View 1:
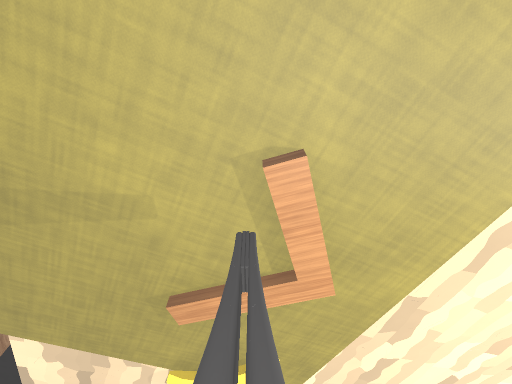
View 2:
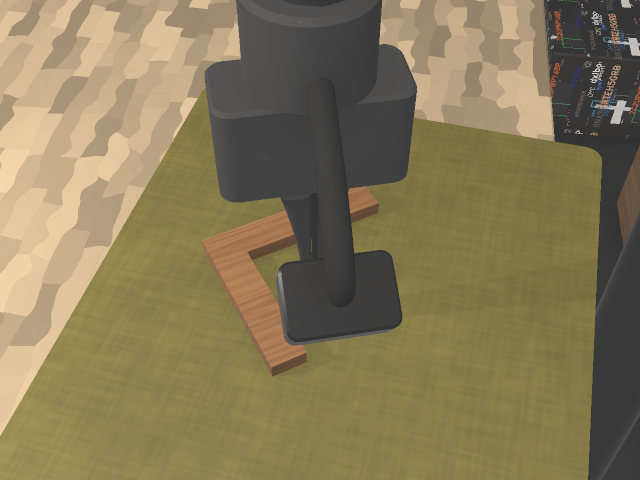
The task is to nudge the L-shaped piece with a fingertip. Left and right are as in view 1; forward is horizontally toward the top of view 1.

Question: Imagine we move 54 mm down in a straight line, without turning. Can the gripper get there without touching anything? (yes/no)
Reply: no
